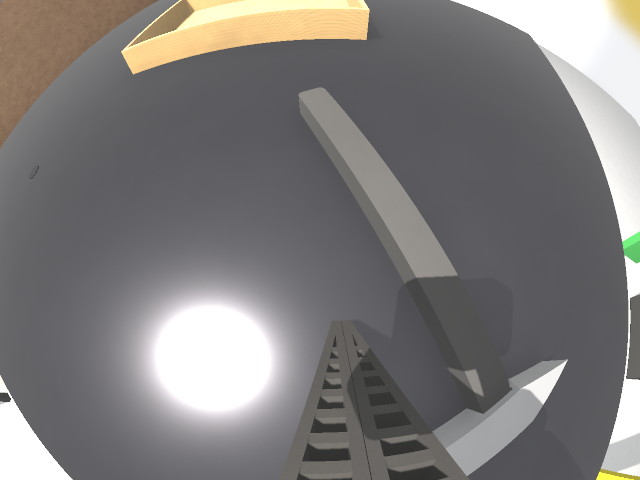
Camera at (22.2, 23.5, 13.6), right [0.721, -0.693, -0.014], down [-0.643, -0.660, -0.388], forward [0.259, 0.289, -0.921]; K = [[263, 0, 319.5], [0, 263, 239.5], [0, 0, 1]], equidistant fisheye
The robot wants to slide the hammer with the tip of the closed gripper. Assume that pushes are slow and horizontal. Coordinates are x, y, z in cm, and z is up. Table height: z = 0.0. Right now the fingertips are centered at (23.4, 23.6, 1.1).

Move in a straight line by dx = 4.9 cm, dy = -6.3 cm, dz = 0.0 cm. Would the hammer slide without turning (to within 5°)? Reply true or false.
false
